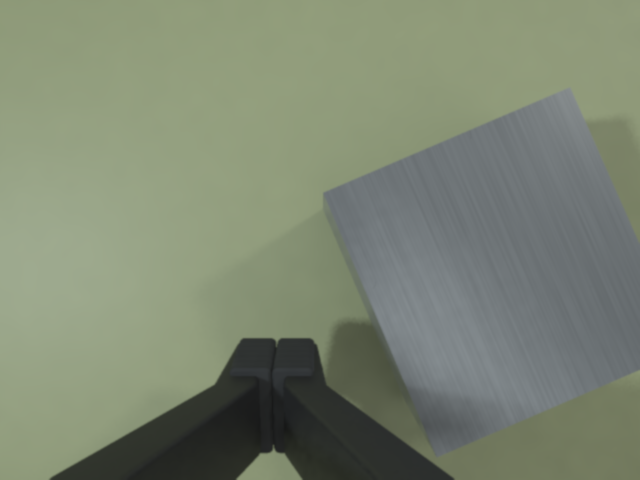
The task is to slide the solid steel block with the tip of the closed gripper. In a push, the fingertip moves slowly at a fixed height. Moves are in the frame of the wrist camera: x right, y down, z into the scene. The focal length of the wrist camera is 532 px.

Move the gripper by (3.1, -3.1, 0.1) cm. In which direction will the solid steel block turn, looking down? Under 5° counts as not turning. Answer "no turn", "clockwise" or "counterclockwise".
clockwise
